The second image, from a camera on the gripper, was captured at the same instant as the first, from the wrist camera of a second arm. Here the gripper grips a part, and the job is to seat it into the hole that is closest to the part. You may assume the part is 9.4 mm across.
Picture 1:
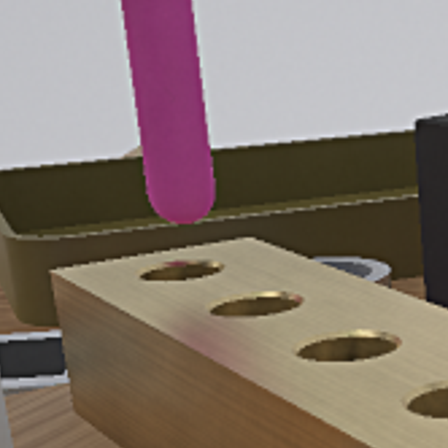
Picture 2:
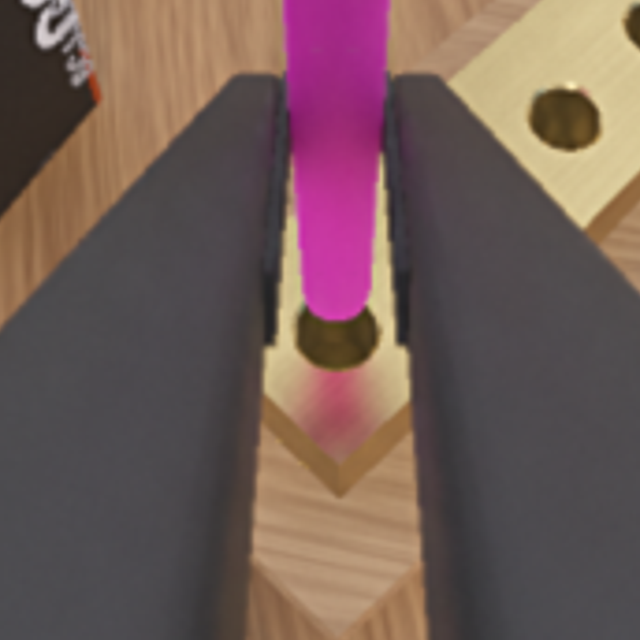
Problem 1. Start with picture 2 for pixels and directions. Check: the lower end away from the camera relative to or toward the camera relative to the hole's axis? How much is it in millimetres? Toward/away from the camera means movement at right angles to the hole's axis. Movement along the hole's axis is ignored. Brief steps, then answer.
Picture 2: lower end at (336, 298), hole at (336, 329)
Picture 1: lower end at (185, 223), hole at (179, 270)
Let g be the gap along the axis, d the offset away from picture 2's camera, and s the offset to the right in picture 2
s ≈ -0.1 mm
In picture 2 it looks 4.2 mm out along the axis: 0.36 g + 0.93 d = 4.2
In picture 1 it looks 6.7 mm out along the axis: 0.98 g - 0.09 d - 0.2 s = 6.7
Solving: g = 7.0 mm, d = 1.8 mm
Answer: 1.8 mm away
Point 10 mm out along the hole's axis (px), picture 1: (170, 202)
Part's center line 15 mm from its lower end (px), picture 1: (172, 117)
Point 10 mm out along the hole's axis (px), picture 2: (336, 303)
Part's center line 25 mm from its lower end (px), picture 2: (336, 219)
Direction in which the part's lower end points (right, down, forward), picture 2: [0.00, 0.53, 0.85]
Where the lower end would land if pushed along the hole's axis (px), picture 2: (336, 317)
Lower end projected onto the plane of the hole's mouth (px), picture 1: (191, 270)
